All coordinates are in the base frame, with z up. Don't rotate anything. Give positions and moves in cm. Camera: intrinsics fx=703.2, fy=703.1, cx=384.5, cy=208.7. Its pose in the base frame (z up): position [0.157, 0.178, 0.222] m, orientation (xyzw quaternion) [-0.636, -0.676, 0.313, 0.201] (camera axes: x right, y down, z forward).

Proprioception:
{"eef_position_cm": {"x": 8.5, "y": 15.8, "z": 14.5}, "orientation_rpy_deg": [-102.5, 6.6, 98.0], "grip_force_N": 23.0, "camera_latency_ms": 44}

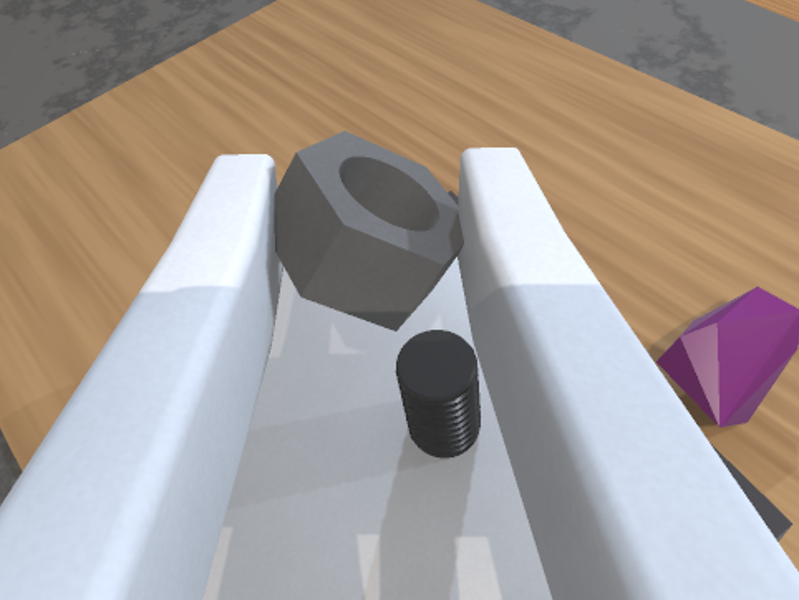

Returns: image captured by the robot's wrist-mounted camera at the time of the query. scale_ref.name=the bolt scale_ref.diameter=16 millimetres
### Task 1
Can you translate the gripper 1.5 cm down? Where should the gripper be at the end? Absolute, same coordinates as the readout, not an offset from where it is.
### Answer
{"x": 8.5, "y": 15.8, "z": 13.0}
